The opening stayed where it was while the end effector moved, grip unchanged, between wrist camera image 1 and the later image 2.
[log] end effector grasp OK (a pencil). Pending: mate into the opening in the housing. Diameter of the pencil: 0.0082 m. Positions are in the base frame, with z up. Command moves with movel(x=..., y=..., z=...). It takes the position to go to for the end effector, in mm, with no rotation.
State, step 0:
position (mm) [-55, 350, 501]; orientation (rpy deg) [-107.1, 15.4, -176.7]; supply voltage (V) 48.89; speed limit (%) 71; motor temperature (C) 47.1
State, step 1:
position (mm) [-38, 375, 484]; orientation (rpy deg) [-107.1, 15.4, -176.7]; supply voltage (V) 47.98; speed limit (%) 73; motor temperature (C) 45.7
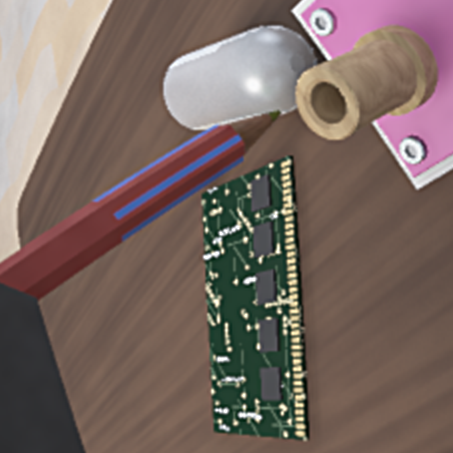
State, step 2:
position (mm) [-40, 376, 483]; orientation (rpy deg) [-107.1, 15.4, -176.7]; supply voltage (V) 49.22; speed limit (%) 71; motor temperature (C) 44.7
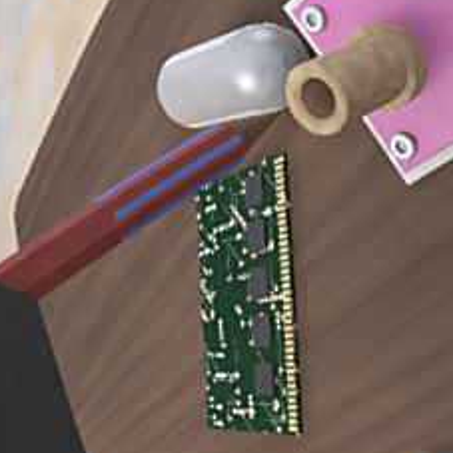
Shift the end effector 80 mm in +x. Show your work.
Now at [-40, 376, 483]
Move by [80, 0, 0]
x: -40 + 80 = 40
y: 376 + 0 = 376
z: 483 + 0 = 483
Final answer: movel(x=40, y=376, z=483)
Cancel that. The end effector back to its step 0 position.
movel(x=-55, y=350, z=501)
